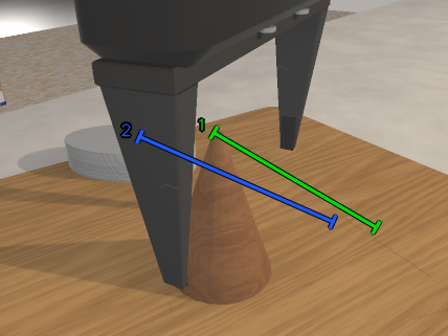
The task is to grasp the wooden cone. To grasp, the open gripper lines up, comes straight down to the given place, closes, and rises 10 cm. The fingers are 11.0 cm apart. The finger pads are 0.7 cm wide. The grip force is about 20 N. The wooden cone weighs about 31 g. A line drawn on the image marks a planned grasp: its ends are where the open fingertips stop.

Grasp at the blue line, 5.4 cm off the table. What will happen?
It's held firmly, and lifts cleanly.
